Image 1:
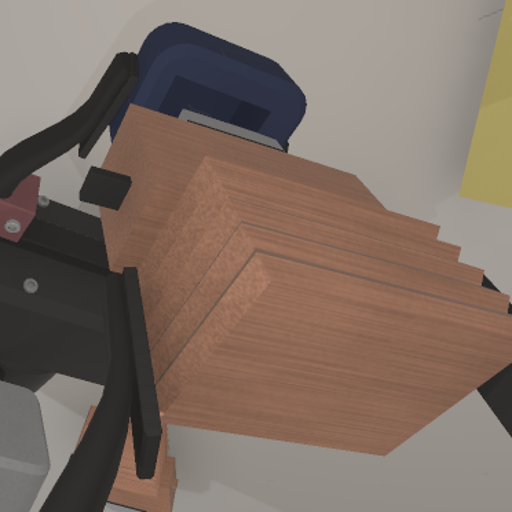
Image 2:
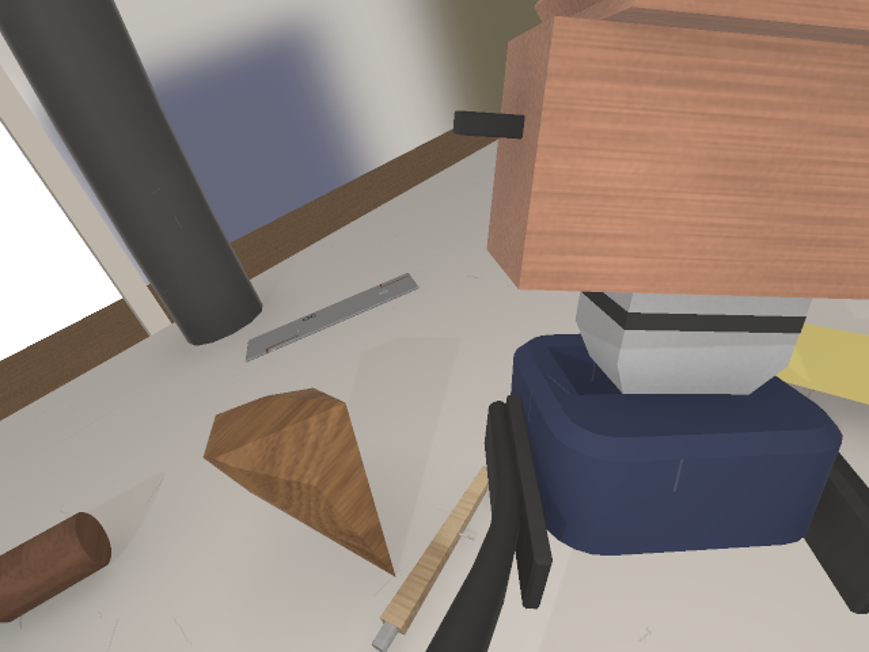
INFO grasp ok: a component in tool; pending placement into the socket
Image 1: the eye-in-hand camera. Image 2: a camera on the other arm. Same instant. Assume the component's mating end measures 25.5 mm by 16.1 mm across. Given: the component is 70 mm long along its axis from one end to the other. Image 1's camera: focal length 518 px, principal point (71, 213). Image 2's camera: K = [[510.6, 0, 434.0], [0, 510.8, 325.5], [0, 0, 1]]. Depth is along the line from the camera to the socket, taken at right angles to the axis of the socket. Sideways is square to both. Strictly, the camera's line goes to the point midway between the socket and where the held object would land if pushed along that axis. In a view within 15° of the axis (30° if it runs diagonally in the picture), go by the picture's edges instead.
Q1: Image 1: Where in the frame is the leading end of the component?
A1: (207, 141)
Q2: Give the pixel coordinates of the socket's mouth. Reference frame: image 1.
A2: (207, 123)
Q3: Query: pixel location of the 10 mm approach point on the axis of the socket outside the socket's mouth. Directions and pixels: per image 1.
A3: (216, 143)
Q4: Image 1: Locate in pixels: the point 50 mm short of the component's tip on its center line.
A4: (284, 284)
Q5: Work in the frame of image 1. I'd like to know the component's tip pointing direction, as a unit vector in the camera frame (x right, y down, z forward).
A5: [-0.06, -0.61, 0.79]
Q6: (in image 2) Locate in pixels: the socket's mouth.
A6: (638, 366)
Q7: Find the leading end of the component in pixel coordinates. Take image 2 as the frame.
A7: (665, 374)
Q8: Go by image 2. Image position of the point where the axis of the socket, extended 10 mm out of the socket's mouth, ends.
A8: (648, 309)
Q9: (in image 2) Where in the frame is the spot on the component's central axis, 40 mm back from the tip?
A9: (737, 96)
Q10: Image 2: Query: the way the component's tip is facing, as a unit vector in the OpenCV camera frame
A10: [-0.06, 0.92, 0.38]
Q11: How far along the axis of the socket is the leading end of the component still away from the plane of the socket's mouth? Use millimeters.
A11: 0.8 mm
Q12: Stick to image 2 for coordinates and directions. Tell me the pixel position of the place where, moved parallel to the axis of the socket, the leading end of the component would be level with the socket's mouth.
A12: (664, 378)
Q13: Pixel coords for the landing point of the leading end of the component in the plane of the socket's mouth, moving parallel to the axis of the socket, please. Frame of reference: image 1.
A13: (206, 140)
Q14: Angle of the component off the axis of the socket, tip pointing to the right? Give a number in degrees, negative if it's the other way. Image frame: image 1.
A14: -3
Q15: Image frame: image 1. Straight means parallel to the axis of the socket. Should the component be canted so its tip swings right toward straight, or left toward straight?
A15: Right
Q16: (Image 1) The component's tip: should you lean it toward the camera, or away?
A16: away
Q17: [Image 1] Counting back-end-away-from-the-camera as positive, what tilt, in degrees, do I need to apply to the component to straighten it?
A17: -2 degrees
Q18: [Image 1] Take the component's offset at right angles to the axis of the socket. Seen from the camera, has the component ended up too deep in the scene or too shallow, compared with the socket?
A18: Too deep
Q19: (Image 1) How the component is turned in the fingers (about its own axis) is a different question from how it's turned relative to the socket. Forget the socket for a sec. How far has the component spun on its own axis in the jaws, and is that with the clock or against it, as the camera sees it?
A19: 20 degrees with the clock
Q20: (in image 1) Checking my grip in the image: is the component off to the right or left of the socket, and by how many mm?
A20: Left, 1.9 mm
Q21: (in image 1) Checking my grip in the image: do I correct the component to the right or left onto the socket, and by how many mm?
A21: Right, 1.9 mm
